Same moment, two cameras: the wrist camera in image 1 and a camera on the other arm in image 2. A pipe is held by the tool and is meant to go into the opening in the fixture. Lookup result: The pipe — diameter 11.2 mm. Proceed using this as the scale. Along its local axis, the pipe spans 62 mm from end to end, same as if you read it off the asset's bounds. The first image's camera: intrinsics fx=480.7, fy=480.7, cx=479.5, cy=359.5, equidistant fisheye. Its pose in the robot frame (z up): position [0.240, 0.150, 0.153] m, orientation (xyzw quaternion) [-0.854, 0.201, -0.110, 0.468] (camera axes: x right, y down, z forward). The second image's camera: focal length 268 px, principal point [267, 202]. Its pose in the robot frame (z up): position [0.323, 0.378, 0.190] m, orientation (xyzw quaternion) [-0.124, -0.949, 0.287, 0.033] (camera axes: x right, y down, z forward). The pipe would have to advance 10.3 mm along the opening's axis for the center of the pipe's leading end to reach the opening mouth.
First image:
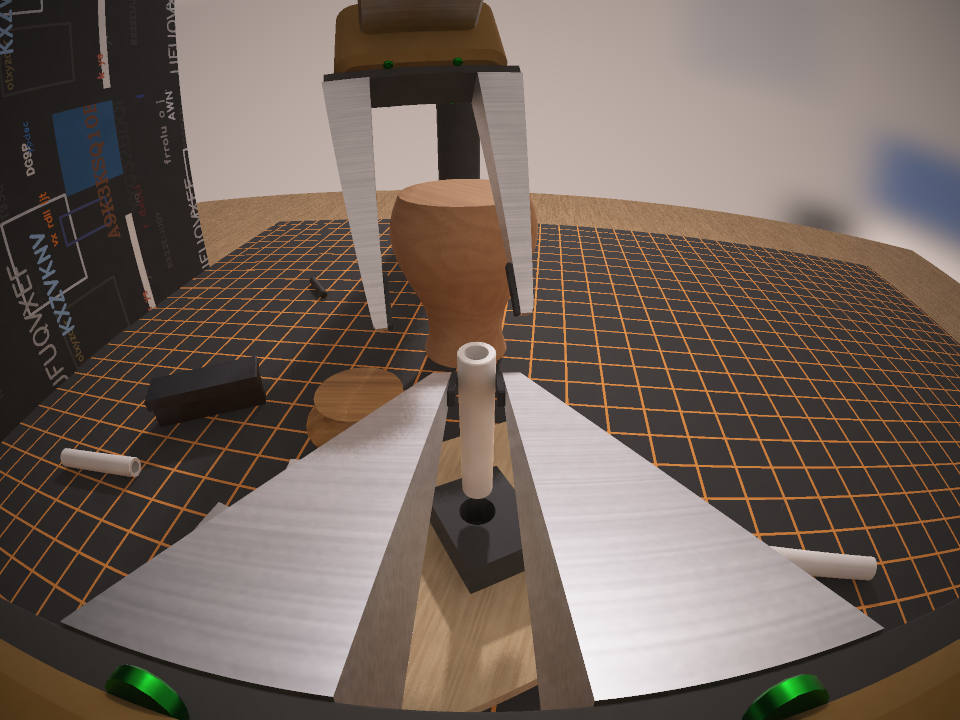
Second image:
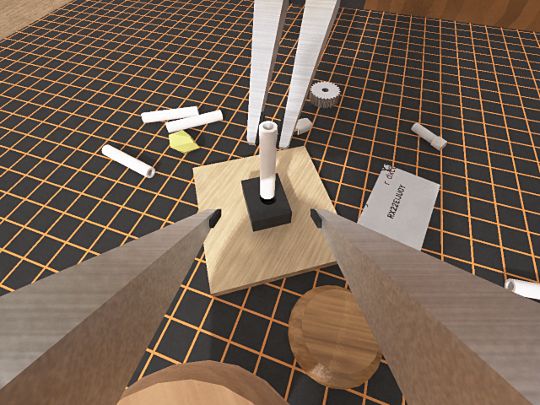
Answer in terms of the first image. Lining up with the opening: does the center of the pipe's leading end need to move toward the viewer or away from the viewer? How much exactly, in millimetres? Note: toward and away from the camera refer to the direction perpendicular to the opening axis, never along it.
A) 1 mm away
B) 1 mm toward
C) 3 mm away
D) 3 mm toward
D
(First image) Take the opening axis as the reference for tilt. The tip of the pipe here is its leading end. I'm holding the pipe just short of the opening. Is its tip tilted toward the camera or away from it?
Away from the camera.
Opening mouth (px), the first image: [477, 510]
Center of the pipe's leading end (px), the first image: [477, 486]
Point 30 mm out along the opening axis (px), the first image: [476, 455]
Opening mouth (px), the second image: [268, 197]
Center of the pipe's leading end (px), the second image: [267, 193]
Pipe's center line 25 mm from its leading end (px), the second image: [267, 170]
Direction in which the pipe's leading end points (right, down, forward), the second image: [-0.01, 0.62, 0.78]
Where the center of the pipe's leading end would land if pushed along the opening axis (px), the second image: [267, 200]
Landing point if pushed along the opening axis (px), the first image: [477, 504]
